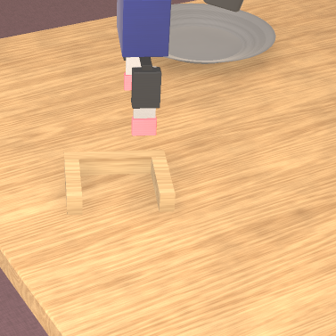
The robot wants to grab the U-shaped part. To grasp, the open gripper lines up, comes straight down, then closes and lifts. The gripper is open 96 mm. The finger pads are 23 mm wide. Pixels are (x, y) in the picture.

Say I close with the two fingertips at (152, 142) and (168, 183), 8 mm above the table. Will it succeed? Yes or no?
No
